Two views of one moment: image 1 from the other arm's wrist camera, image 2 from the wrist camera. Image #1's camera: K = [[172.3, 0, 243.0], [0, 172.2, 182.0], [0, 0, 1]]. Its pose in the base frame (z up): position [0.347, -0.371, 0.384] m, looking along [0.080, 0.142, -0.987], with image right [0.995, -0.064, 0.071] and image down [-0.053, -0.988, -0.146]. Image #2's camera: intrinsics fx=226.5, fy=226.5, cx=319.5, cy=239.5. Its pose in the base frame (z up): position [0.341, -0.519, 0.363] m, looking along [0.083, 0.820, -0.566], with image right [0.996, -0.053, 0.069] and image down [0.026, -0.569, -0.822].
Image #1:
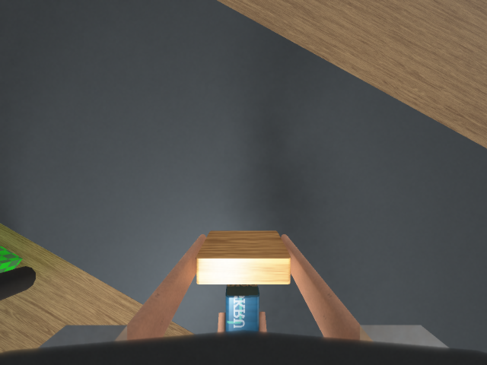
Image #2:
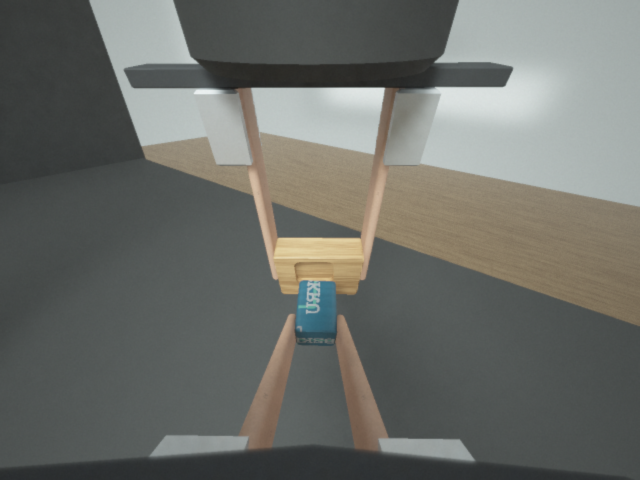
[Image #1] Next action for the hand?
Move the grasped block 2 mm left. Then slide it straight in.
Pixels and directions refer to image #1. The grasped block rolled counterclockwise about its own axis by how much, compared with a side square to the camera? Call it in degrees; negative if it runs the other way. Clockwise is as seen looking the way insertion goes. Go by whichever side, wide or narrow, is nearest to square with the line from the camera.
-2
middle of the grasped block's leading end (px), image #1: (242, 284)
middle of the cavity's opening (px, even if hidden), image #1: (239, 268)
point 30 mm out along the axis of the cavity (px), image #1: (239, 310)
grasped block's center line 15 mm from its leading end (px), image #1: (242, 305)
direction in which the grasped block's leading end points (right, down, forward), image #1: [0.01, -1.00, -0.08]
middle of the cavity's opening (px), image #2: (314, 273)
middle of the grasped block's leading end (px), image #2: (317, 289)
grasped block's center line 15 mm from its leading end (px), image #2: (316, 312)
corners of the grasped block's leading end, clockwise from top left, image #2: (300, 279), (334, 281), (332, 297), (301, 296)
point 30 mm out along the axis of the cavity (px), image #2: (313, 319)
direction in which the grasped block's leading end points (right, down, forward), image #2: [0.02, -0.73, 0.68]
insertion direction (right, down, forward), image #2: [0.01, -0.74, 0.67]
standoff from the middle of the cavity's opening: 11 mm
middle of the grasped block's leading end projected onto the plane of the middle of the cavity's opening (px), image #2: (317, 273)
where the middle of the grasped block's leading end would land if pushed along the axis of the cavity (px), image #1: (242, 268)
